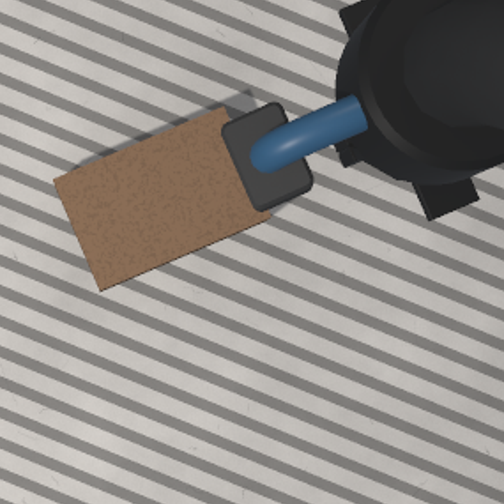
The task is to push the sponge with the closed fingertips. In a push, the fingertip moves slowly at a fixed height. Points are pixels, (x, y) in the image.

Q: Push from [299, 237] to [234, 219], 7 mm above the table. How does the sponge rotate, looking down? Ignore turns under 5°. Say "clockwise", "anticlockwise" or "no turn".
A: anticlockwise
